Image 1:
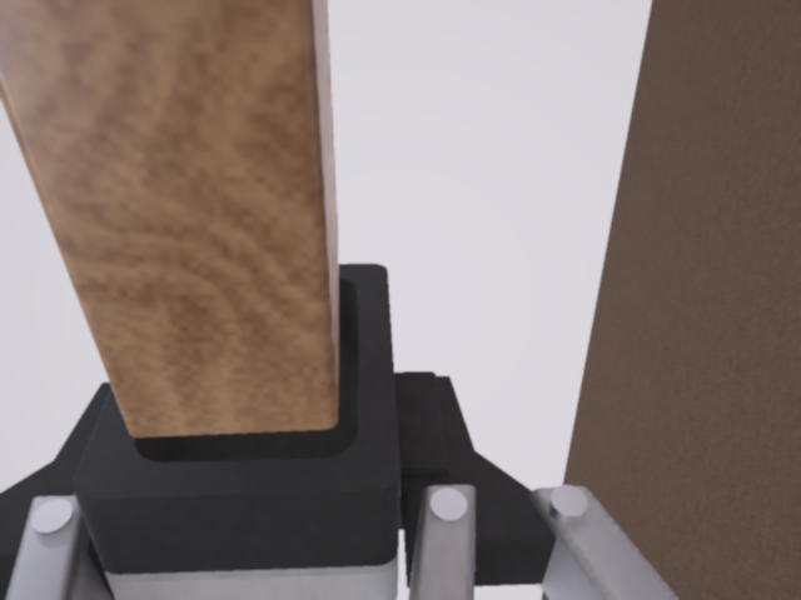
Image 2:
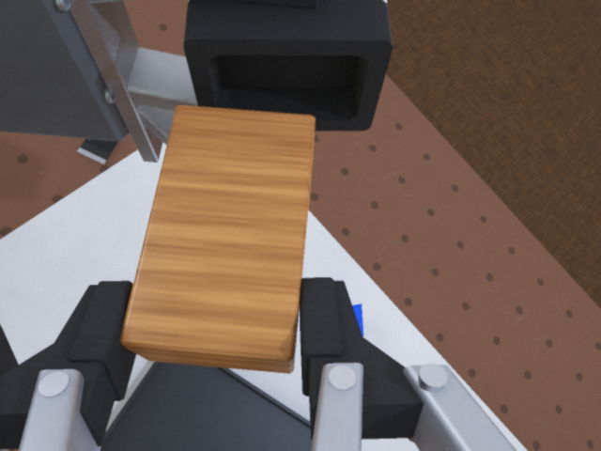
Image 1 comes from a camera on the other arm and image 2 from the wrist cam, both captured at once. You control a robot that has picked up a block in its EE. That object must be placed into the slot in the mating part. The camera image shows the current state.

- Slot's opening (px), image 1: (264, 352)
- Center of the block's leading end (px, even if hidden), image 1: (252, 322)
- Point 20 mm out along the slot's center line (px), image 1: (248, 220)
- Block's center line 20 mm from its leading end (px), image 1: (226, 162)
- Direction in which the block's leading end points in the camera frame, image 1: [-0.02, 0.77, 0.64]
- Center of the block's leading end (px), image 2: (249, 132)
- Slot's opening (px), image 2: (288, 91)
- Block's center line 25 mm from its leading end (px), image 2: (234, 222)
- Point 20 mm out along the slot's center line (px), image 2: (289, 156)
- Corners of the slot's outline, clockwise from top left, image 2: (205, 54), (371, 55), (356, 121), (218, 121)
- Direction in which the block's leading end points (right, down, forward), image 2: [0.09, -0.91, 0.41]
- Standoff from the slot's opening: 12 mm
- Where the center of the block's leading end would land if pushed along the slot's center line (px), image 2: (249, 94)
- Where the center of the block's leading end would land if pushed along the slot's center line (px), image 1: (263, 402)
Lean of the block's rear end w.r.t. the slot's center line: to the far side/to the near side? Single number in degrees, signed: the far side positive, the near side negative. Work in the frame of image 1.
-6
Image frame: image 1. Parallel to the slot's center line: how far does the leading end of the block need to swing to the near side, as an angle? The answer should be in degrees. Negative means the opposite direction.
+6
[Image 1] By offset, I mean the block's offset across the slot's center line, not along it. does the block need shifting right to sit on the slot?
yes
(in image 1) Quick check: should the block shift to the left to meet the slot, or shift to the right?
It should shift to the right.
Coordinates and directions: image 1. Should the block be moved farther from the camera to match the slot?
Yes
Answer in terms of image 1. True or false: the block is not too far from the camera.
True
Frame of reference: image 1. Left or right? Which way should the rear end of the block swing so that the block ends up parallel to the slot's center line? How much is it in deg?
1° right
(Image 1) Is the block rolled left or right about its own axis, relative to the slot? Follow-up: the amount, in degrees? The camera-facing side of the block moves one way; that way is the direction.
1° right
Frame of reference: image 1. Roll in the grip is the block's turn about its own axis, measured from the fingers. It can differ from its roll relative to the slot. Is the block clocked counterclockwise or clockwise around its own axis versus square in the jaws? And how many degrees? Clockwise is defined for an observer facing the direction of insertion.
1° counterclockwise
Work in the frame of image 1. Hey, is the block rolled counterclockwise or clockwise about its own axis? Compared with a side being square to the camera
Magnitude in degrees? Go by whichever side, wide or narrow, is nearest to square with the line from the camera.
12° clockwise
